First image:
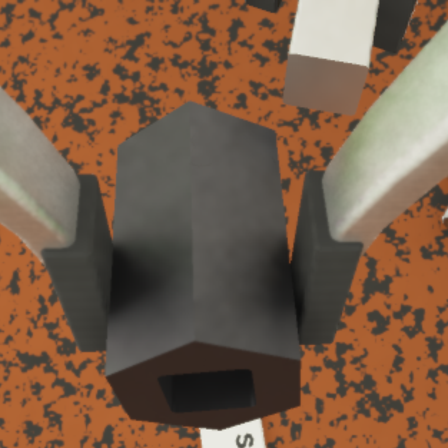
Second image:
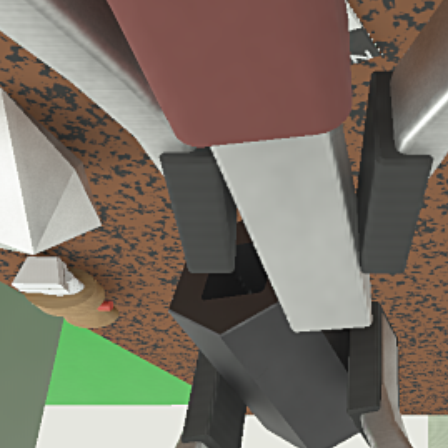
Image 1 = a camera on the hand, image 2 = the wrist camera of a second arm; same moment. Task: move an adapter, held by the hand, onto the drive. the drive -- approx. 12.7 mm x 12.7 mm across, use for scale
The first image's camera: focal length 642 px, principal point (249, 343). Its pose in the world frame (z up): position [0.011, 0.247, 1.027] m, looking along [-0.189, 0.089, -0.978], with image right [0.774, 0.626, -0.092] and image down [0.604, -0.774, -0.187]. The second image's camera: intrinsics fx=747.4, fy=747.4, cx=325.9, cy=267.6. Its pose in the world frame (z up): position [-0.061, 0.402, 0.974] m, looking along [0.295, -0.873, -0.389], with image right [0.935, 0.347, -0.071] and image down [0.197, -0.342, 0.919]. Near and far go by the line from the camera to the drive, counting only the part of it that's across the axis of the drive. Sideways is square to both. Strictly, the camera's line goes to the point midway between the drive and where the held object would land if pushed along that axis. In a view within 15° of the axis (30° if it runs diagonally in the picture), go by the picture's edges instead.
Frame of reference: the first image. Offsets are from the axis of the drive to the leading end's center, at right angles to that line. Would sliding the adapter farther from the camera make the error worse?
Yes
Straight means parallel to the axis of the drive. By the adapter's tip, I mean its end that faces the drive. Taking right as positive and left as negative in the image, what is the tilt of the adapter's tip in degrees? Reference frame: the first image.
-12°
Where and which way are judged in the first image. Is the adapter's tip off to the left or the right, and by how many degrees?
The left, 12°
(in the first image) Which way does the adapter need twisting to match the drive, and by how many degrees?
Clockwise, 6°
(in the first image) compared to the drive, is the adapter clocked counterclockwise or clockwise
counterclockwise
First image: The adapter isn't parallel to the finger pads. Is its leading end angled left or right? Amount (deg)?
0°
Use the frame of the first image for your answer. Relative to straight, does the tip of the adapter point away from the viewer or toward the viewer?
away
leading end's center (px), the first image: (202, 169)
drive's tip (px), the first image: (323, 86)
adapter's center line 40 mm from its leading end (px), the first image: (208, 369)
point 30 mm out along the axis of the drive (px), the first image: (294, 253)
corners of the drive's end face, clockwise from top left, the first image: (288, 52), (369, 66), (354, 116), (282, 103)
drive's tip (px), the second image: (330, 293)
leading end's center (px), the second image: (239, 268)
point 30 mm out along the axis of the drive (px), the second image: (352, 363)
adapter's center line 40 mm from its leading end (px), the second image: (319, 386)
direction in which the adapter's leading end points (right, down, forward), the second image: [-0.36, -0.65, -0.67]
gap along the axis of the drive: 11.6 mm
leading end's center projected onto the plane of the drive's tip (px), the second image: (222, 236)
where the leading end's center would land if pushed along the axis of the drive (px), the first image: (214, 113)
